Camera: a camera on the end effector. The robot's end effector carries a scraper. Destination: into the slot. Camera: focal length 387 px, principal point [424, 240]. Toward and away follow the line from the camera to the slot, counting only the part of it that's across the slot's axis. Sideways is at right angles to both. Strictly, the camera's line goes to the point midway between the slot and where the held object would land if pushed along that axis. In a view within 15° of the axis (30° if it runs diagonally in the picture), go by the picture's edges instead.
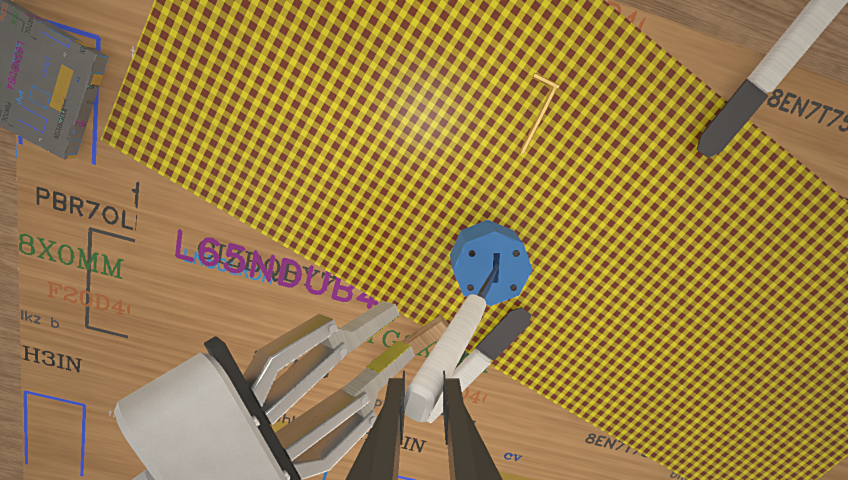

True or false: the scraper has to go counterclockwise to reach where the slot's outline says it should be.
True.
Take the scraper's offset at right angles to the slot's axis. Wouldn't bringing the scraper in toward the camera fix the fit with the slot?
No
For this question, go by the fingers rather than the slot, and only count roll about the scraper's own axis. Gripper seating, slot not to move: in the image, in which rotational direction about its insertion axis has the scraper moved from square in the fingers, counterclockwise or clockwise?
Clockwise
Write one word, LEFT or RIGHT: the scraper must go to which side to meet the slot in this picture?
RIGHT
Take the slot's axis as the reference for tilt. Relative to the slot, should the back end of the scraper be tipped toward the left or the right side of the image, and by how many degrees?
Toward the right side, 20.7 degrees
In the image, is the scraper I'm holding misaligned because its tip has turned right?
Yes
